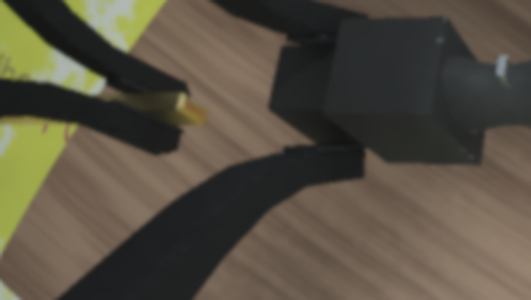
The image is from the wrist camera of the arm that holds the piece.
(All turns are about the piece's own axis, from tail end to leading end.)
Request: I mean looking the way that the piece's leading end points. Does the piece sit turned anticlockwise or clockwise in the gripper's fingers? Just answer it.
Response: clockwise
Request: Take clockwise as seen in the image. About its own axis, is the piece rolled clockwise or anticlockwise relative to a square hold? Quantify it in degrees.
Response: clockwise, 20°
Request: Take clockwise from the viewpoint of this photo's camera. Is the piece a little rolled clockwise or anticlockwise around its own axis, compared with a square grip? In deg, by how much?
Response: clockwise, 20°
